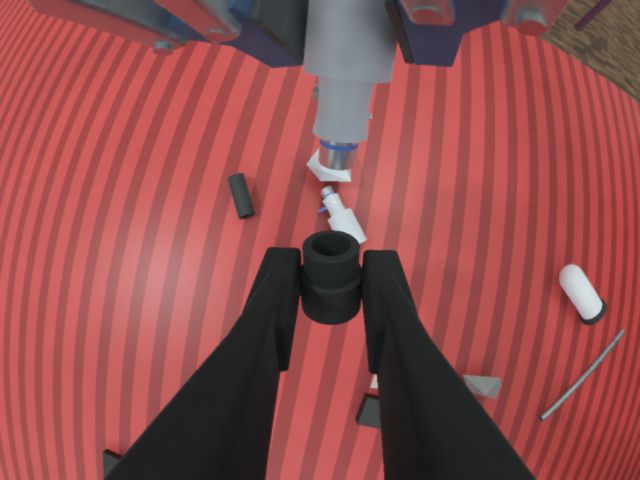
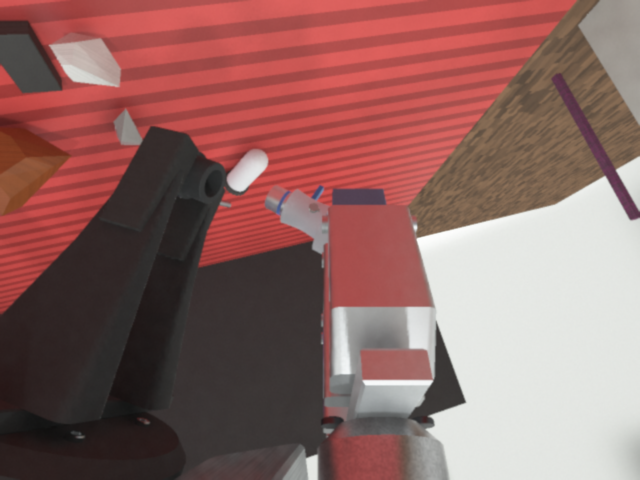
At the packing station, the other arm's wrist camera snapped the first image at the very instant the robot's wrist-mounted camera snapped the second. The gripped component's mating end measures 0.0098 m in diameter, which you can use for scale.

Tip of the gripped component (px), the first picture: (336, 162)
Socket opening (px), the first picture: (331, 244)
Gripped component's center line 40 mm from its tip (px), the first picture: (355, 7)
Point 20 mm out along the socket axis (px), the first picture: (330, 179)
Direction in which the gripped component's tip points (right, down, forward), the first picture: [-0.09, 0.78, 0.62]
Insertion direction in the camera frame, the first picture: [0.01, 0.83, 0.56]
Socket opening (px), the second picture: (213, 183)
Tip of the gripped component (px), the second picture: (271, 196)
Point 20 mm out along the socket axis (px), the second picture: (258, 201)
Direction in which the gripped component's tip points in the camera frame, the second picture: [-0.87, -0.46, 0.16]
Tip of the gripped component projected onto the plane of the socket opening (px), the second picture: (220, 176)
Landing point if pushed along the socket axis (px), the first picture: (336, 236)

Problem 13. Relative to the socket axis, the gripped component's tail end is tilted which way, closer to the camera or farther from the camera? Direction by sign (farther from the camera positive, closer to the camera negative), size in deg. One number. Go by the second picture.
+4

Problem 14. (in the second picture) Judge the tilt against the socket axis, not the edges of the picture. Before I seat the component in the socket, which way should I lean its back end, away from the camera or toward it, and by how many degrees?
Toward the camera, by 4 degrees.

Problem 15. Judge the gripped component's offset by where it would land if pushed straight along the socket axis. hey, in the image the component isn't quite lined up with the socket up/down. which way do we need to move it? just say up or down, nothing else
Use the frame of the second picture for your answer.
down

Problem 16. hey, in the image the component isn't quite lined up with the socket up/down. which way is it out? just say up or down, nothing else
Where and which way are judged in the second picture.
up

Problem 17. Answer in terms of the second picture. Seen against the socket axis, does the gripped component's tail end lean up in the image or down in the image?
Down

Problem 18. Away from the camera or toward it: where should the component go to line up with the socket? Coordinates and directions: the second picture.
Toward it

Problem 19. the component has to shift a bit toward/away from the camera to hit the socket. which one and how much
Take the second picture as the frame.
toward, 2.9 mm
